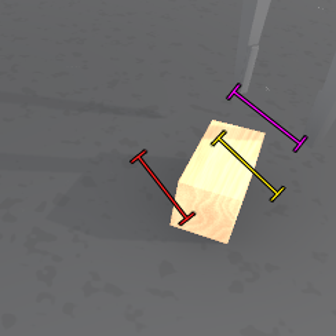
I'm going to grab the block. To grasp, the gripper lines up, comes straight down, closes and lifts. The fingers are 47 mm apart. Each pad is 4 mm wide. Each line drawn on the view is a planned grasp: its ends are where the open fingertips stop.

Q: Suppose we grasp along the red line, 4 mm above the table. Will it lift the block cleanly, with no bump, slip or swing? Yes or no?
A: No
